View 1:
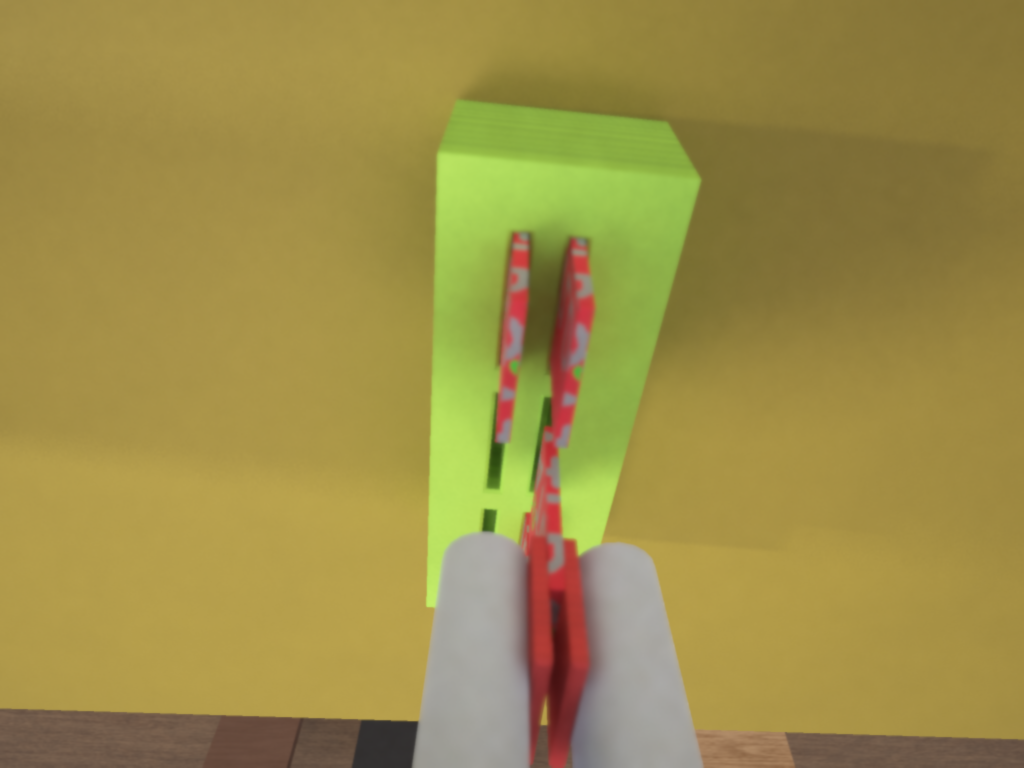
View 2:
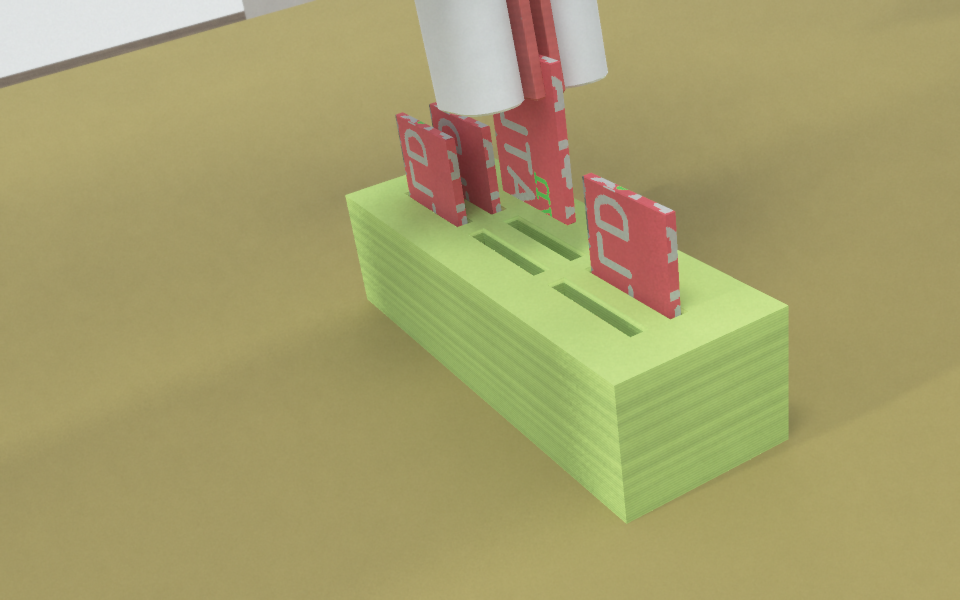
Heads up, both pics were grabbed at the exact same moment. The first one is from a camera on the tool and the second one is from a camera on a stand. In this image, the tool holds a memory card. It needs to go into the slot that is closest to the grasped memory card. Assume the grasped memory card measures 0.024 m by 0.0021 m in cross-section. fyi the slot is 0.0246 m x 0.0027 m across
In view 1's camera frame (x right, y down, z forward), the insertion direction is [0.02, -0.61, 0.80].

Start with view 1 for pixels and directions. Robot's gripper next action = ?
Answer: It's lined up and straight, so push it straight in.
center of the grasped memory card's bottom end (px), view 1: [542, 476]
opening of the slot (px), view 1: [543, 450]
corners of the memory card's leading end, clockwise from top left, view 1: [544, 425], [557, 426], [540, 521], [529, 520]
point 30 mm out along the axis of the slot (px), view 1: [546, 586]
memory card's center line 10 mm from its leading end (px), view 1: [543, 519]
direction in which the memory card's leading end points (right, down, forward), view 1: [0.02, -0.61, 0.80]
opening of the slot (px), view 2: [543, 237]
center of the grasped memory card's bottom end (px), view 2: [538, 206]
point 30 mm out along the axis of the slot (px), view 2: [526, 96]
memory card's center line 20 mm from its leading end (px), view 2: [526, 111]
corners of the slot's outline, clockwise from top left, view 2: [506, 221], [517, 217], [583, 254], [571, 258]
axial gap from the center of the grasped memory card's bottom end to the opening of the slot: 7 mm
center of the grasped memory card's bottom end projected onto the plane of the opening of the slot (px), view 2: [541, 237]
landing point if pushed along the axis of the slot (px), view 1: [541, 449]
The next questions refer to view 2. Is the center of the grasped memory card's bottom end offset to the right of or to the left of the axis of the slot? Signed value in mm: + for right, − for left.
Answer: 0
